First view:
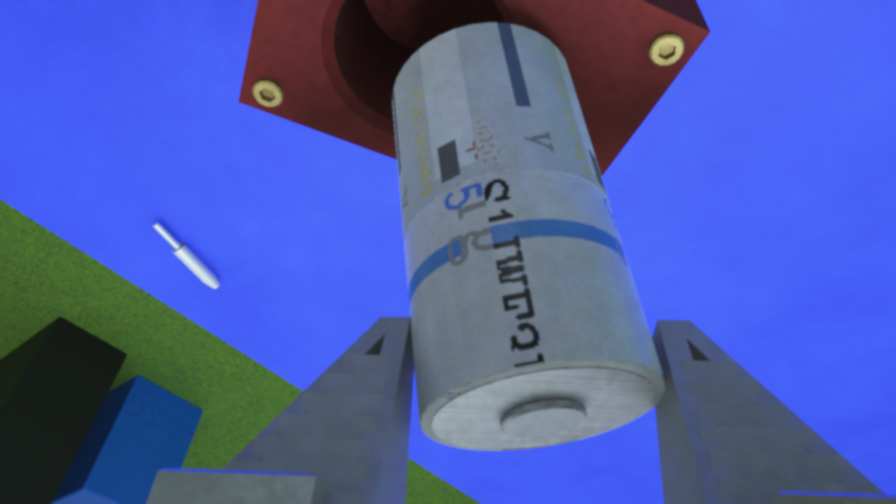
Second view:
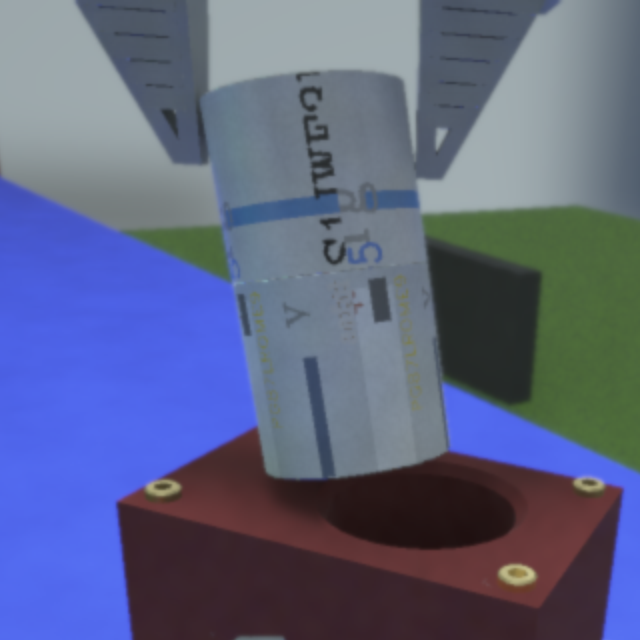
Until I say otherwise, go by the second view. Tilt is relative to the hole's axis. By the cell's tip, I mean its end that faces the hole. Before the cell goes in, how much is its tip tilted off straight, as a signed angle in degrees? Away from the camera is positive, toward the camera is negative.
-12°
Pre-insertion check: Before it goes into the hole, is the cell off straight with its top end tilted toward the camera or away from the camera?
Its top end is tilted 12° away from the camera.
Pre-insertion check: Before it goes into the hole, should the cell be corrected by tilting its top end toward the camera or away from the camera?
Its top end should be tilted 12° toward the camera.
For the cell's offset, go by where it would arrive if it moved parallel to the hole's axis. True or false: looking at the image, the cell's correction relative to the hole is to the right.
True
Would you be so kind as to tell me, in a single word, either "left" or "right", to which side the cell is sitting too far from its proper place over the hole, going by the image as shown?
left
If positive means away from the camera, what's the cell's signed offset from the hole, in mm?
+5.1 mm
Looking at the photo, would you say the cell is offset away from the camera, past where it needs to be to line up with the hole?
Yes
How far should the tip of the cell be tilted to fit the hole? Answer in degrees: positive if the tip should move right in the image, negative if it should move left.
-9°
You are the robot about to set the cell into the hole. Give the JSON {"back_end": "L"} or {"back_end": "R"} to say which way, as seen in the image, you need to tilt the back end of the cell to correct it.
{"back_end": "R"}
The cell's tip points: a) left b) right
b
